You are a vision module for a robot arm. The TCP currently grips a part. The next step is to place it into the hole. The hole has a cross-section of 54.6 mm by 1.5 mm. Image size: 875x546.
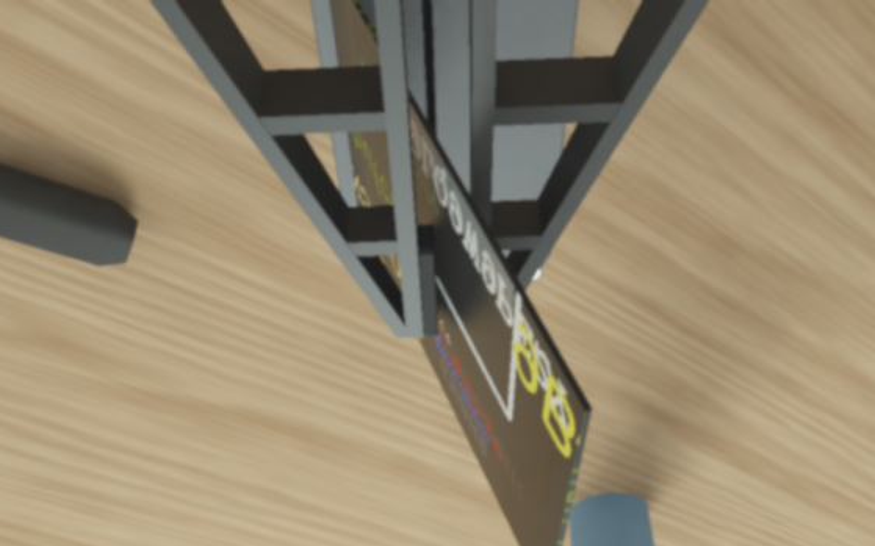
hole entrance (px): (430,95)
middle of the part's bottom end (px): (345,100)
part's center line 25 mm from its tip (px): (397,201)
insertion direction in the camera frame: [-0.02, -0.86, 0.50]
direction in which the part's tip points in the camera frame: [-0.37, -0.81, 0.46]
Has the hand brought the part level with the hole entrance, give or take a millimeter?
yes
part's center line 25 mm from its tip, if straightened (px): (340,208)
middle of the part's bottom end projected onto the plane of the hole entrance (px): (345,97)
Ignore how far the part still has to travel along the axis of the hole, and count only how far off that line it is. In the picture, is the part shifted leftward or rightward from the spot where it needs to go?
It's shifted leftward.
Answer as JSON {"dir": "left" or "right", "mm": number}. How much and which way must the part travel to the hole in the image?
{"dir": "right", "mm": 14.4}
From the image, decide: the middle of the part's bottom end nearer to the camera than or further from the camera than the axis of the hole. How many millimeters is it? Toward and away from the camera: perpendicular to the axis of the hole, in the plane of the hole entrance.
0.8 mm further
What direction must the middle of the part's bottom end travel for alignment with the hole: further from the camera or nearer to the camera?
nearer
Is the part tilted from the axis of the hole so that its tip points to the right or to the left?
left
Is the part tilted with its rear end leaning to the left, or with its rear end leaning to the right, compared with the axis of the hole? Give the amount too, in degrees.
20.6° right
